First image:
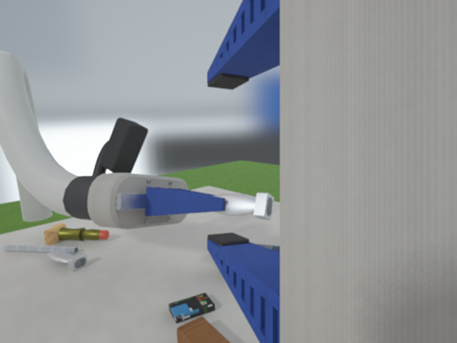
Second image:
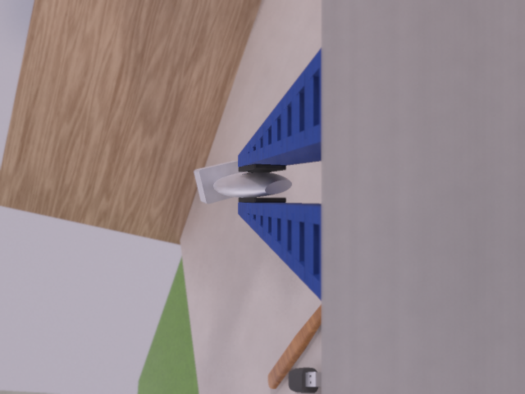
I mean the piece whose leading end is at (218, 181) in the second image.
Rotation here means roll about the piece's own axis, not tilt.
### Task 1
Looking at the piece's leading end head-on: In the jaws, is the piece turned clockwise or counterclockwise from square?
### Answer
Clockwise
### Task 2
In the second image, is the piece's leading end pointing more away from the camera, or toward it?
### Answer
Away
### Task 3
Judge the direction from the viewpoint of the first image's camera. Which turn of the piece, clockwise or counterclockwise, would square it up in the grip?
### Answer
Counterclockwise
